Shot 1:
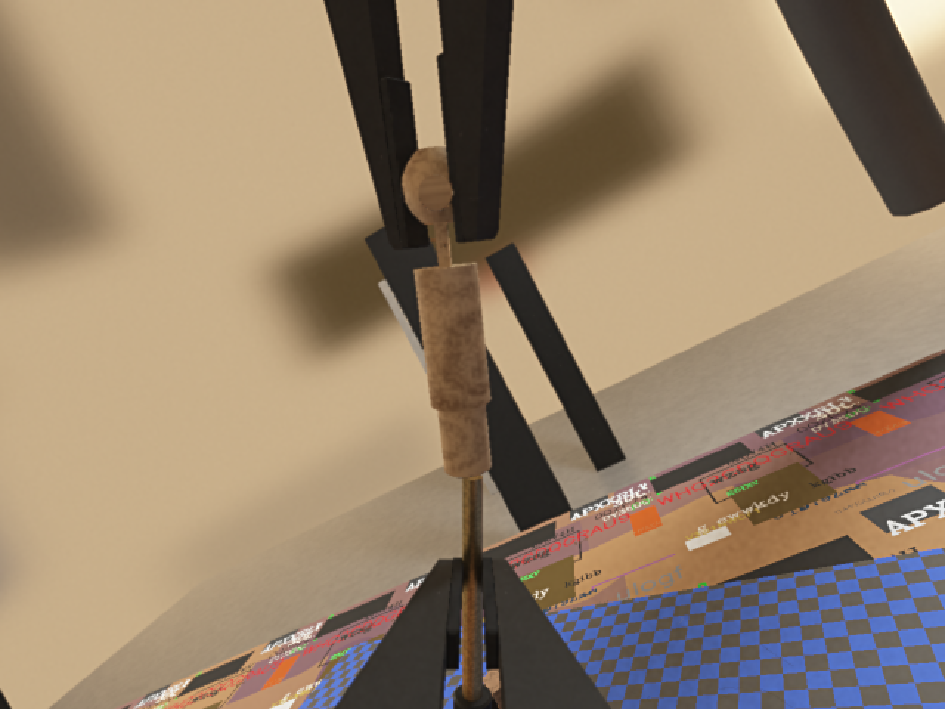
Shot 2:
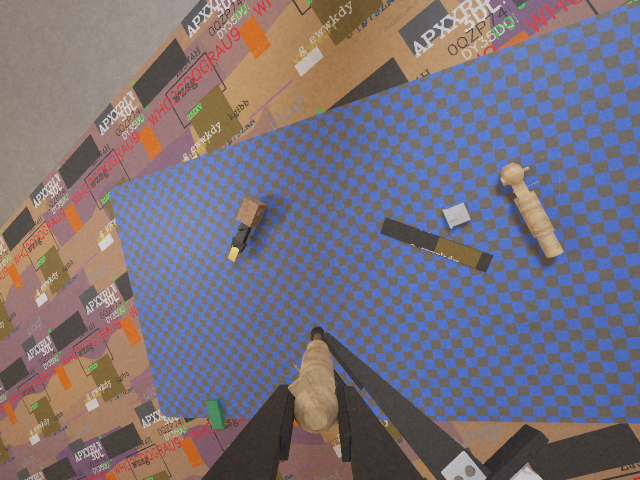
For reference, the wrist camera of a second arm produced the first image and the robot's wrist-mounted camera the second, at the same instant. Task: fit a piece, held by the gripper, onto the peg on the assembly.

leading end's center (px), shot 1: [468, 468]
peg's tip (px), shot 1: [472, 476]
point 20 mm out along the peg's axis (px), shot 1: [472, 396]
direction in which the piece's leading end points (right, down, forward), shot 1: [0.10, 0.97, 0.20]
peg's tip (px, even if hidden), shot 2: [318, 347]
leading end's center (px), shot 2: [317, 350]
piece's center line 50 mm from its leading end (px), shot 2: [316, 388]
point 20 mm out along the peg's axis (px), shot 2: [318, 353]
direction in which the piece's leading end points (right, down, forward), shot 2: [0.00, 0.02, 1.00]
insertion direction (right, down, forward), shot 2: [-0.01, 0.16, 0.99]
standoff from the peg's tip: 2 mm
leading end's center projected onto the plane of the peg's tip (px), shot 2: [317, 350]
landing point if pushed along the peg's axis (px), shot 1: [468, 477]
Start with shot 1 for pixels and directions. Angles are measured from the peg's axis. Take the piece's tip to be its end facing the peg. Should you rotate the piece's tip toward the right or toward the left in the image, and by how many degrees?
Toward the left, 6°
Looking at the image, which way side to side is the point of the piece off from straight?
Right
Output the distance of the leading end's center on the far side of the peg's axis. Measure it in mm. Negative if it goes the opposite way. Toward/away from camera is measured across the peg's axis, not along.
-1
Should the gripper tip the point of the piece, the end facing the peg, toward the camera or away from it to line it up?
Toward the camera
